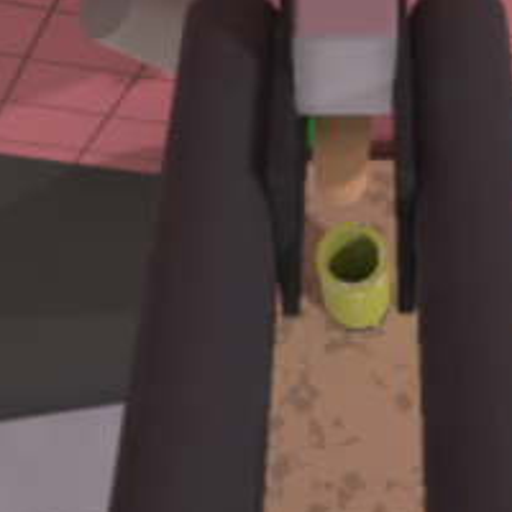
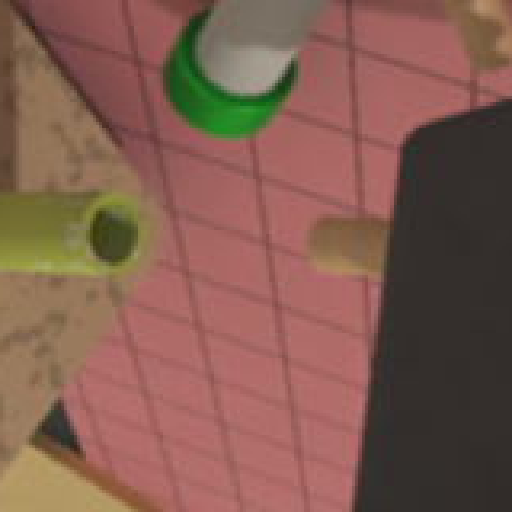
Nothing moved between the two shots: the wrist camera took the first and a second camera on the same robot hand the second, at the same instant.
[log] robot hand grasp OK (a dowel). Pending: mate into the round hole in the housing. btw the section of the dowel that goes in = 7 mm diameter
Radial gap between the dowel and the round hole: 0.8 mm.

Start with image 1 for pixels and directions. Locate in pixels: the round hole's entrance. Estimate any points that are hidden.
(352, 257)
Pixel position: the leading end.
(340, 181)
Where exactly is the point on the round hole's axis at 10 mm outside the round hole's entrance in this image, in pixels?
(349, 237)
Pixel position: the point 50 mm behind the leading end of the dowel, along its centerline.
(344, 11)
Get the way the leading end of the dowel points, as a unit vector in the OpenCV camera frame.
[-0.04, 0.46, 0.89]
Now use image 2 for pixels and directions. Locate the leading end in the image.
(321, 243)
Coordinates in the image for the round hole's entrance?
(113, 233)
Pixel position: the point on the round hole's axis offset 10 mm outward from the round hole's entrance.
(167, 235)
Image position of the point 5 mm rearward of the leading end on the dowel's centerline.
(355, 245)
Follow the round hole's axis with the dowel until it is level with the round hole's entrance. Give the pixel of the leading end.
(110, 236)
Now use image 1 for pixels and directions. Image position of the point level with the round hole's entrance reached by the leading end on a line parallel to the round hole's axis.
(351, 260)
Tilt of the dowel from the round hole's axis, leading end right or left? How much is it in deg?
Left, 3 degrees
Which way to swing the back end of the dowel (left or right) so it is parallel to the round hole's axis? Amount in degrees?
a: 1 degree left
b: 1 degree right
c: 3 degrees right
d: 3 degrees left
d
